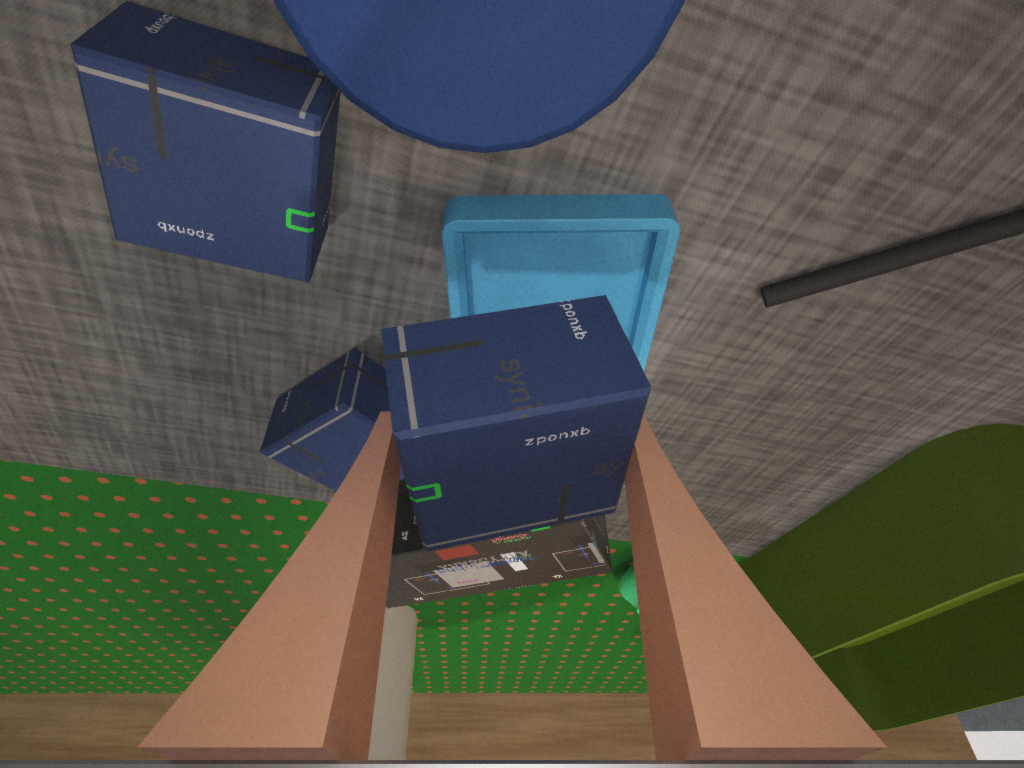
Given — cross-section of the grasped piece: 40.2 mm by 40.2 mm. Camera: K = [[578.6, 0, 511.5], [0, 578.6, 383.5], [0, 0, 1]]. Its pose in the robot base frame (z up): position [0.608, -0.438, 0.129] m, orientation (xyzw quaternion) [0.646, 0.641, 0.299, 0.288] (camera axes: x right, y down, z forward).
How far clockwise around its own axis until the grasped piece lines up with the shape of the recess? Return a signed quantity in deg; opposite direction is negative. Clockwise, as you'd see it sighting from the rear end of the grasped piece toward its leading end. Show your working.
Across its leading end, its midline runs from (402,398) to (588,366)
Matched to the recess, that would run from (402,398) to (588,366)
So it's rolled about 0°
=> 0
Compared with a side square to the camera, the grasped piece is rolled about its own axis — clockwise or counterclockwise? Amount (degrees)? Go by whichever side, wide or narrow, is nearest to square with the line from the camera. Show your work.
Across its leading end, its midline runs from (402,398) to (588,366)
Square to the camera, that would run from (405,407) to (588,357)
So it's rolled about 9° clockwise
=> 9° clockwise
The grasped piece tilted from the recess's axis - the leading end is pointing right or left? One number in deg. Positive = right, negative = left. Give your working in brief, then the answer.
Leading end at (497,381)
20 mm back along its center line: (520,464)
If it were straight, that would be at (497,465)
The difference has a component of 22.3 px right
At about 5.53 px/mm, that's 22.3 / 5.53 = 4.0 mm
Its rear end leans asin(4.0 / 20) = 12° that way, so its leading end points left
=> -12
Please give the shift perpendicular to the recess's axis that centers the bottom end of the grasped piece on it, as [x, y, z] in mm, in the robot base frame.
[18.1, 15.5, 0.0]
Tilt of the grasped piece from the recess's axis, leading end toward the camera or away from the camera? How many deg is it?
1° toward
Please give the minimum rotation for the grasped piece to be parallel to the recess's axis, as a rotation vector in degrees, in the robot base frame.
[12, -1, 0]
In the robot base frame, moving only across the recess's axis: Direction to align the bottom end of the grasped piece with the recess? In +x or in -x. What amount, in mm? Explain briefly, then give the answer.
Move right ≈ 14.3 mm, along [-0.06, 1.00, 0.00]
Move away from the camera ≈ 19.0 mm, along [1.00, 0.06, 0.00]
x: 14.3 × -0.06 + 19.0 × 1.0 = 18.1 mm
=> 18.1 mm +x
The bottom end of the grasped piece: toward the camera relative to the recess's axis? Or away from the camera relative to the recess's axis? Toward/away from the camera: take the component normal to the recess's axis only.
toward
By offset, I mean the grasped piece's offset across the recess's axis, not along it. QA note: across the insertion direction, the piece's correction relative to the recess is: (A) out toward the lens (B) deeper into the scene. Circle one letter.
B
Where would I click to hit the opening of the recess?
(555,311)
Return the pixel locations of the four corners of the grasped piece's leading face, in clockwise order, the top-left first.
(386,328), (598,296), (579,421), (414,451)
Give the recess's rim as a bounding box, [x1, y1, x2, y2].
[461, 236, 659, 371]
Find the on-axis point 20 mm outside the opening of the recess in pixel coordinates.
(560,365)
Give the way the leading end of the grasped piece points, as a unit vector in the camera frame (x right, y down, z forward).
[-0.22, -0.75, 0.63]
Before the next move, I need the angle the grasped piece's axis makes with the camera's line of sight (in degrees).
50
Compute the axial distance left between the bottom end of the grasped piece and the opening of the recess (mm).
41.0
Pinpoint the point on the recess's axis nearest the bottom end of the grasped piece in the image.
(567,433)
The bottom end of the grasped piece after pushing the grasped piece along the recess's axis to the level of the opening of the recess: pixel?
(497,258)
